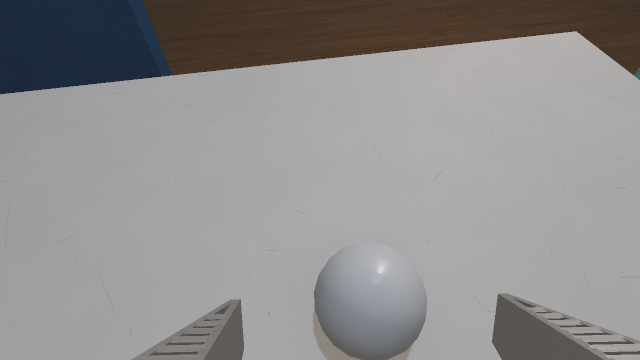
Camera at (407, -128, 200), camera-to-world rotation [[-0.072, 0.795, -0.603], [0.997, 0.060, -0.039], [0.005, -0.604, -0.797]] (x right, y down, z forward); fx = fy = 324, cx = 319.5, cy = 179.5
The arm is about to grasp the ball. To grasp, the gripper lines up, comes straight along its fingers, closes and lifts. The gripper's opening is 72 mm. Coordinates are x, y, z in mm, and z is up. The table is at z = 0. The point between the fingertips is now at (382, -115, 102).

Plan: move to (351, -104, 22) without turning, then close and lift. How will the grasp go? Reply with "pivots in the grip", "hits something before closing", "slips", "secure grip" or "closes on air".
secure grip

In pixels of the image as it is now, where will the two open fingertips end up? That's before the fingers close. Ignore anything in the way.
(303, 301) and (436, 298)

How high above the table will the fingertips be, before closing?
22 mm

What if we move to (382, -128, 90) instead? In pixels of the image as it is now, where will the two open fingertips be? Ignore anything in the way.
(208, 330) and (436, 325)

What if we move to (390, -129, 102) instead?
(182, 350) and (447, 344)

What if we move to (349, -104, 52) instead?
(299, 276) and (453, 273)

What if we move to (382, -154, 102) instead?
(107, 313) and (357, 308)

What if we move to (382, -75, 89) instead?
(378, 344) and (606, 339)

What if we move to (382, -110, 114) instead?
(254, 313) and (536, 307)
